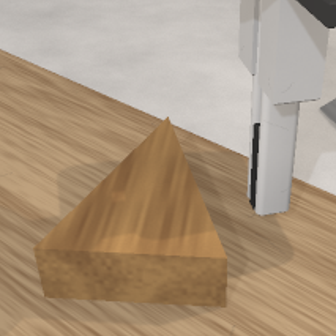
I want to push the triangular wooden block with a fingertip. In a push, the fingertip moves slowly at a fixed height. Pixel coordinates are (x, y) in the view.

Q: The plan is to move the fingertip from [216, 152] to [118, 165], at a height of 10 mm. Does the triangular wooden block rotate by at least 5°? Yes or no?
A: Yes
